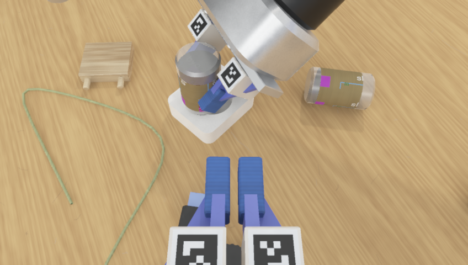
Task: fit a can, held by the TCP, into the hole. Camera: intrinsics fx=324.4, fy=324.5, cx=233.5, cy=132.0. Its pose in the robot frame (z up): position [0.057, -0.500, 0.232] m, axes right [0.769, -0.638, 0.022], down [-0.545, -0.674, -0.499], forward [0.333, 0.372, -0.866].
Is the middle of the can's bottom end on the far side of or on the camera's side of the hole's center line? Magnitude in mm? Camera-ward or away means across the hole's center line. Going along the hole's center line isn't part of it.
camera's side, 4 mm
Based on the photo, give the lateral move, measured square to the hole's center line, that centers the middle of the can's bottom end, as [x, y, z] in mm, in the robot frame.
[9.1, -1.7, 0.0]
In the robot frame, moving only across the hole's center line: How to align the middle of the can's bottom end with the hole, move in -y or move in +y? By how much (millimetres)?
-y, 2 mm
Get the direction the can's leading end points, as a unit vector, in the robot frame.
[0.01, 0.03, -1.00]
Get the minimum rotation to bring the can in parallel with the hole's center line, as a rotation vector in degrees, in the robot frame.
[-2, 0, 0]
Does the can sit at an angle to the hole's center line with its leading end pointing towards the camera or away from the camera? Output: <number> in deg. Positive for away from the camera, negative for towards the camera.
2
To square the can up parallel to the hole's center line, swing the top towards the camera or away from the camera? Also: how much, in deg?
away, 2°
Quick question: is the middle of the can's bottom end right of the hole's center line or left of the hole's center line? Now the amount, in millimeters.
left, 9 mm
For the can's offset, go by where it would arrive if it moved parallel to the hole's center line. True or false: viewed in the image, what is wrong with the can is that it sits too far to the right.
False
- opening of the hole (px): (212, 97)
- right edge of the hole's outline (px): (232, 95)
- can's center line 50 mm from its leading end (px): (198, 58)
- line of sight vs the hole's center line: 36°
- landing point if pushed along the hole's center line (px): (201, 101)
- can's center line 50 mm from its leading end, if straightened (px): (196, 56)
